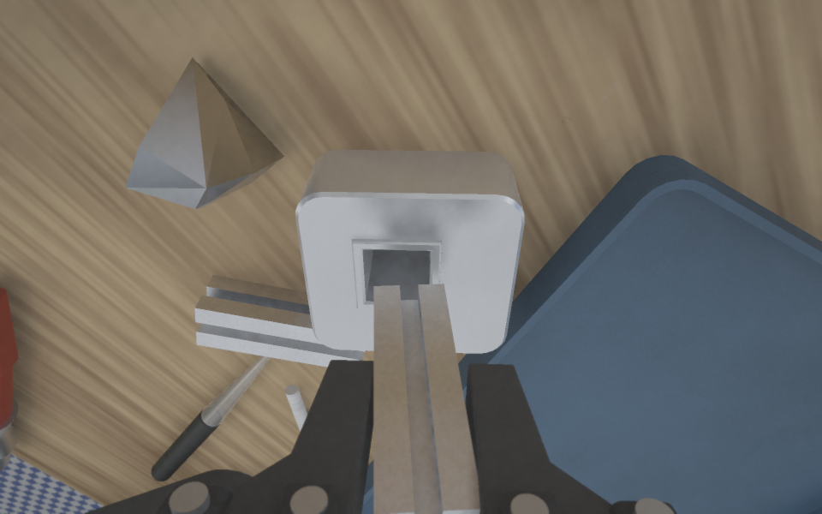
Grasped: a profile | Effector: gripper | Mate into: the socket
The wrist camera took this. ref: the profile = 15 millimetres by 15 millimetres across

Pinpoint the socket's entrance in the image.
(396, 278)
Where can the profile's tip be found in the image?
(408, 311)
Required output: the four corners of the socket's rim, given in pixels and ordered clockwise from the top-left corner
(362, 250), (430, 252), (429, 304), (365, 302)
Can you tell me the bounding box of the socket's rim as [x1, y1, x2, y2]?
[362, 250, 430, 304]
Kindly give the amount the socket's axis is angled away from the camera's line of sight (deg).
39
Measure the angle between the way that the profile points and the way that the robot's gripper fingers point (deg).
12
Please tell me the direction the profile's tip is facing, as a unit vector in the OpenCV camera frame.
[-0.05, -0.60, 0.80]
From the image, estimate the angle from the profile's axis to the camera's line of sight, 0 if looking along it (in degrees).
42
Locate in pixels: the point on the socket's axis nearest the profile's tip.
(394, 311)
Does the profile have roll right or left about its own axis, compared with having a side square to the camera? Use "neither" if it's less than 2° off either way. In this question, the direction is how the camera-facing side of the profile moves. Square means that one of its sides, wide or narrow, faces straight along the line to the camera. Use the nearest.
Right
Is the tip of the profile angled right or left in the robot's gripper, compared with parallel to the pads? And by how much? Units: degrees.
5° left
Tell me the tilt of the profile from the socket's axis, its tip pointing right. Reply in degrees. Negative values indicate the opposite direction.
-5
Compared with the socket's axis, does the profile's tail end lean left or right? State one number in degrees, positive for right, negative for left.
5
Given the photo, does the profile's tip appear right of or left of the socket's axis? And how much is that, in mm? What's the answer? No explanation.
3.3 mm right
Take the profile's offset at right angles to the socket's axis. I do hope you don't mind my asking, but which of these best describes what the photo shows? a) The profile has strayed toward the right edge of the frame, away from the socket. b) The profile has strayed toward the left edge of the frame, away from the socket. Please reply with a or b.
a
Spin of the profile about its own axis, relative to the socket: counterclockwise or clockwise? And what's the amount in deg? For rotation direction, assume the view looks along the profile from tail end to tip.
0°
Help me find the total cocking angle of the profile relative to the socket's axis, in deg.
5
